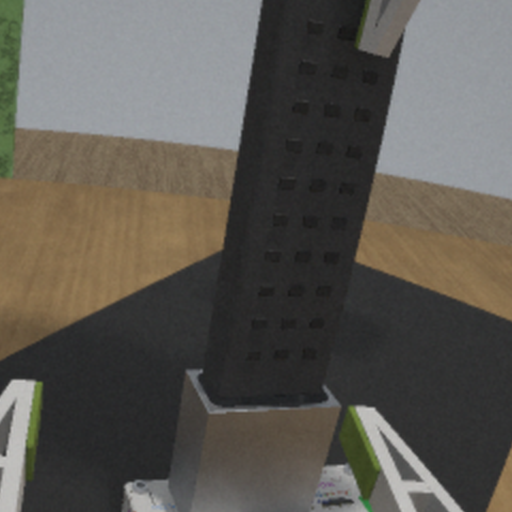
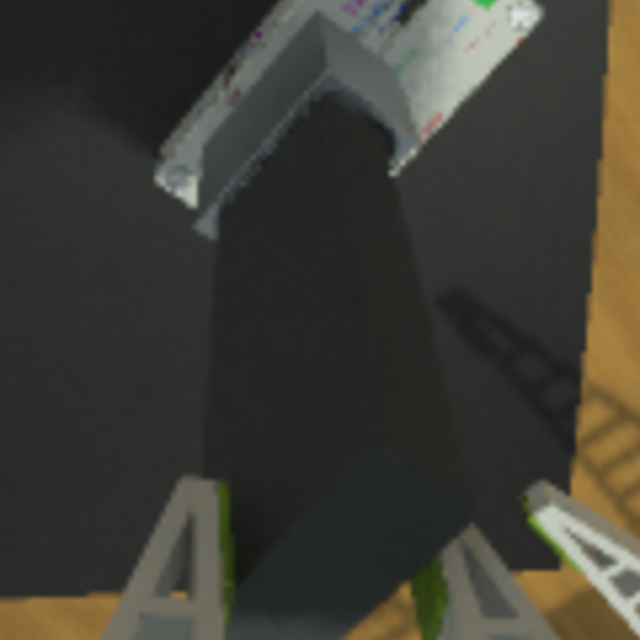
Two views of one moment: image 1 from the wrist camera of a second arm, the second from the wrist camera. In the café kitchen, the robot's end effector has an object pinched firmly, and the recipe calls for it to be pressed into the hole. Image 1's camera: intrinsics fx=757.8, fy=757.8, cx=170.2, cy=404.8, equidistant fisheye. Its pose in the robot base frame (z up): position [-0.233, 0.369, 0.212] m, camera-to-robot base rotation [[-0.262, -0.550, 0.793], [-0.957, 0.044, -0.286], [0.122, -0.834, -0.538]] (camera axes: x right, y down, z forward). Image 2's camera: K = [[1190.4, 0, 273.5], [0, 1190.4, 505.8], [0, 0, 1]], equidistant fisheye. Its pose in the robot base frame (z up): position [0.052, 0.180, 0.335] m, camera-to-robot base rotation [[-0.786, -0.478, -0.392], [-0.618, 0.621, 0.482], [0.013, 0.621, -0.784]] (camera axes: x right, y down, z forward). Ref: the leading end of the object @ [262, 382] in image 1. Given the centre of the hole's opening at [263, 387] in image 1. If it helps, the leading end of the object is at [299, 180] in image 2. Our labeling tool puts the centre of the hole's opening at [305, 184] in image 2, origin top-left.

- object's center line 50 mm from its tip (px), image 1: [289, 253]
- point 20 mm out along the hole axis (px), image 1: [274, 338]
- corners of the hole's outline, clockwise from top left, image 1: [193, 372], [307, 369], [333, 402], [213, 407]
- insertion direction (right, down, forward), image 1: [-0.12, 0.83, 0.54]
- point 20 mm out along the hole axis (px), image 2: [308, 219]
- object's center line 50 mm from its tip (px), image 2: [307, 278]
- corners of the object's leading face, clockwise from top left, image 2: [325, 94], [385, 139], [275, 262], [216, 221]
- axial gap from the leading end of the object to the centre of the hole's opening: 0.8 mm
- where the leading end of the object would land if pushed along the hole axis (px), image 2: [299, 179]
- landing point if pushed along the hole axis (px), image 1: [262, 384]

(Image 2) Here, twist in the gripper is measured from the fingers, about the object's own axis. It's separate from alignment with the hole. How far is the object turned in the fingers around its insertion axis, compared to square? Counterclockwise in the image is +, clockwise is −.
-30°
